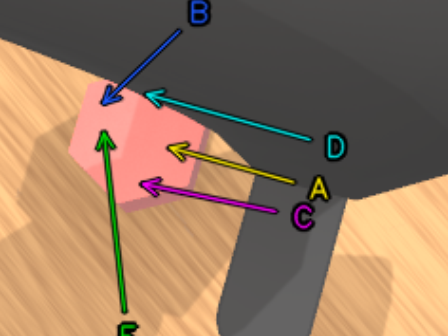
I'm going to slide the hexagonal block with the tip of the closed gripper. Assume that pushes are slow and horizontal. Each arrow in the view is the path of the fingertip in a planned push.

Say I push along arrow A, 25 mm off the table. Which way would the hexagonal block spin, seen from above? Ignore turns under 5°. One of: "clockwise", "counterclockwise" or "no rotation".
no rotation
